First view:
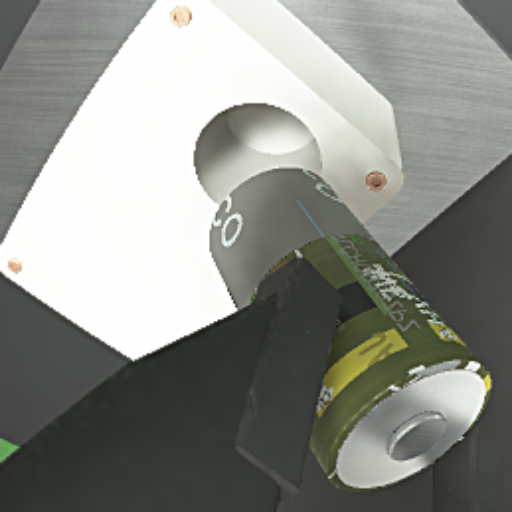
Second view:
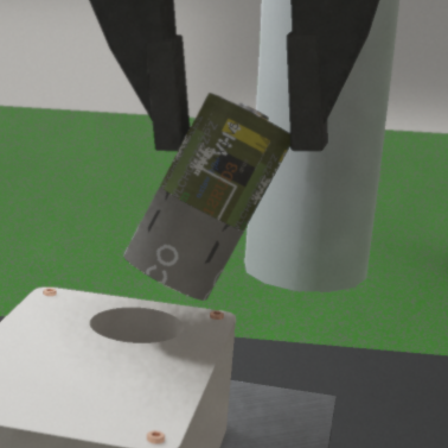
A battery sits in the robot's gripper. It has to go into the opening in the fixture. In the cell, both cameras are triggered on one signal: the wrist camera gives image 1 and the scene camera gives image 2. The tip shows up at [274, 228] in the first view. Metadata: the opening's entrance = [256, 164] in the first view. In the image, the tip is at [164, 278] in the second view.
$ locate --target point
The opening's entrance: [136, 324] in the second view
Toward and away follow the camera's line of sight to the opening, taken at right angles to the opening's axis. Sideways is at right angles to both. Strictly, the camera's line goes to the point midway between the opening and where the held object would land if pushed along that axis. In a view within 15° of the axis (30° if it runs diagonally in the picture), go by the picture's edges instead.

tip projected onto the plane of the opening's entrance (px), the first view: [282, 188]

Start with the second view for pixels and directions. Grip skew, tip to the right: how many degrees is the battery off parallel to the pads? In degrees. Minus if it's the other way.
-26
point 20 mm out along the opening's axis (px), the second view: [139, 257]

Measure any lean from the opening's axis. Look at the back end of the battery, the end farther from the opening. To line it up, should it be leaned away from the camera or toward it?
Toward it

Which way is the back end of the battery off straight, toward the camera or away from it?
Away from the camera, by 10°.
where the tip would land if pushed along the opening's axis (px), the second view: [161, 329]

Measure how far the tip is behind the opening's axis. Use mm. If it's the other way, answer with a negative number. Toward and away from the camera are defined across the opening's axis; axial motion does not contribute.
-2.4

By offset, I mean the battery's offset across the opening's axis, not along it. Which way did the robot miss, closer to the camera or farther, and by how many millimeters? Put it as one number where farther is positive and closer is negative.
-2.4 mm
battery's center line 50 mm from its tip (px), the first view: [414, 433]

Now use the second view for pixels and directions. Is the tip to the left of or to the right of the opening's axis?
right

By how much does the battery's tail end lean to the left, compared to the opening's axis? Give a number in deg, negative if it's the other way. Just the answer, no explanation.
-25

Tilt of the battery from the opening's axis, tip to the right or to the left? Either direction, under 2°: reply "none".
left
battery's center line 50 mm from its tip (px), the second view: [252, 114]

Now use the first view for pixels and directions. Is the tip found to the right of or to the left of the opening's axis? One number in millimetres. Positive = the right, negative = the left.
+6.3
